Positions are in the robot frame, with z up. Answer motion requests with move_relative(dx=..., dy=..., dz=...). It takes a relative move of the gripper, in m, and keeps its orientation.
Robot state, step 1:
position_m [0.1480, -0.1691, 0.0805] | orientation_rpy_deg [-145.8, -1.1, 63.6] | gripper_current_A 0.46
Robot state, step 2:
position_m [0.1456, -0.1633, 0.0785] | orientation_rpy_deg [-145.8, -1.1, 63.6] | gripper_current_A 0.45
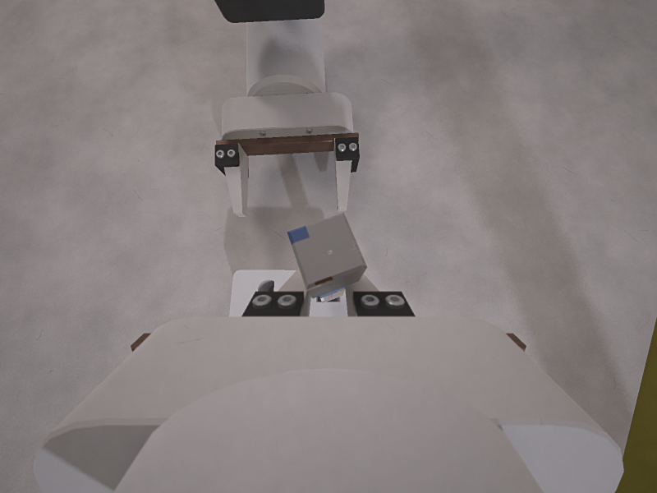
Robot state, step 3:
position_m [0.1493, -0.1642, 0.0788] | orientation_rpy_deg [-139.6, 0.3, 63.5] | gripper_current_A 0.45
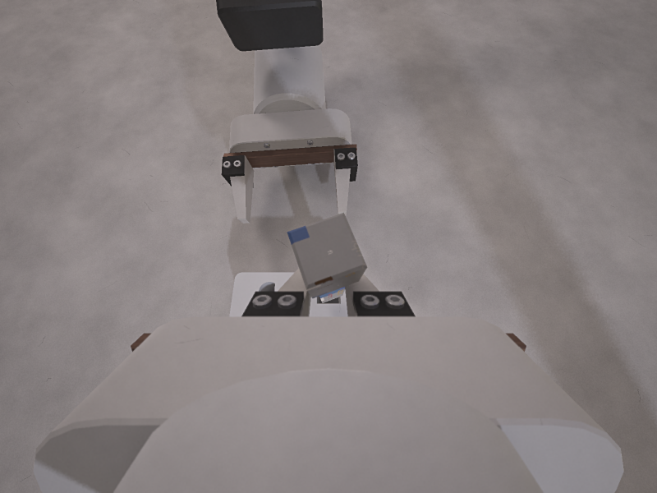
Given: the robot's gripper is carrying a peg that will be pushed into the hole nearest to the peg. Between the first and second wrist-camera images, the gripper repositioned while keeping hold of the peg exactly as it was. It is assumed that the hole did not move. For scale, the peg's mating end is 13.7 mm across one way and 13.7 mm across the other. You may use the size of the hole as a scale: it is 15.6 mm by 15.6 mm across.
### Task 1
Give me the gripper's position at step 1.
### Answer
[0.1480, -0.1691, 0.0805]

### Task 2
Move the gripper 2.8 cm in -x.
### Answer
move_relative(dx=-0.0280, dy=0.0000, dz=0.0000)
